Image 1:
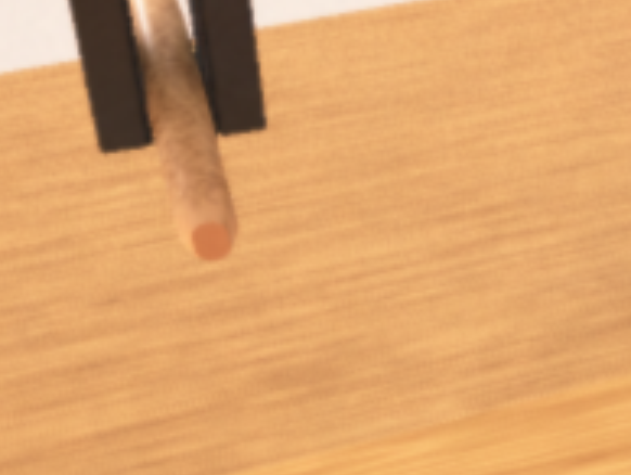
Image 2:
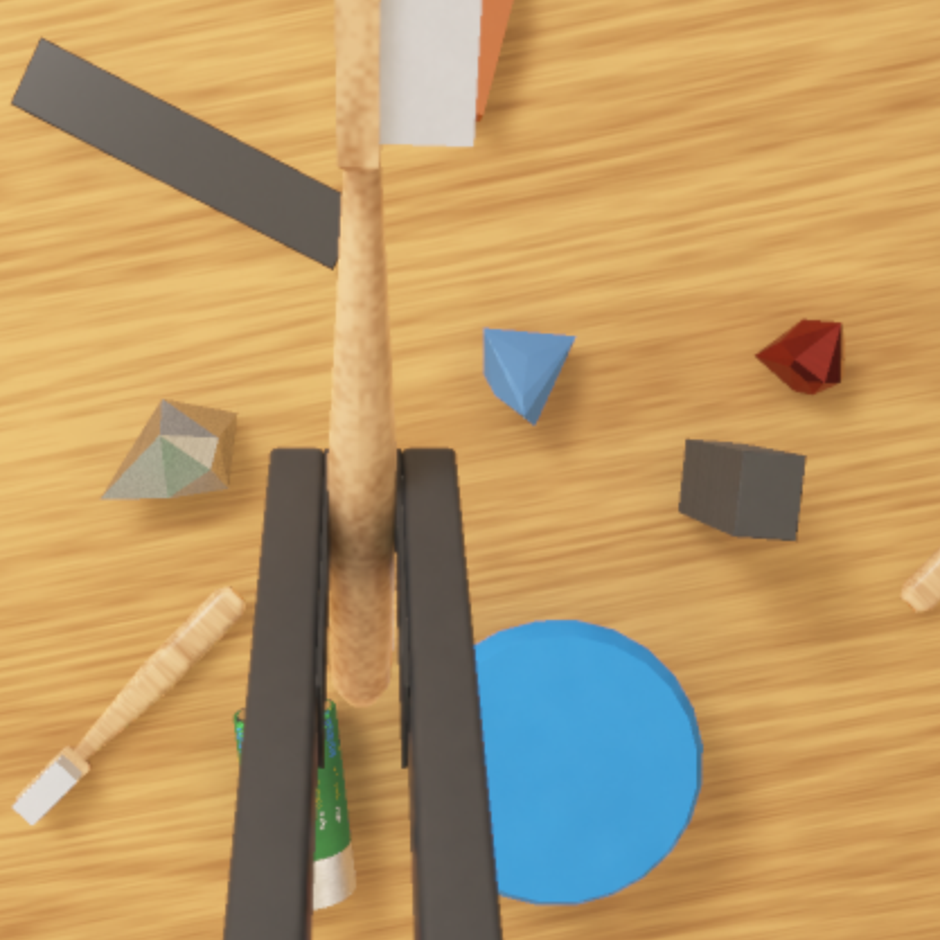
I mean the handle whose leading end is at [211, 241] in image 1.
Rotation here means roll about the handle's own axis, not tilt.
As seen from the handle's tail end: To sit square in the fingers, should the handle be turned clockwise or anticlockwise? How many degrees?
anticlockwise, 5 deg
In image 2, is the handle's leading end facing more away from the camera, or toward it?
away
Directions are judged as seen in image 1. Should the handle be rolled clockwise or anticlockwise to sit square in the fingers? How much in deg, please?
clockwise, 5 deg
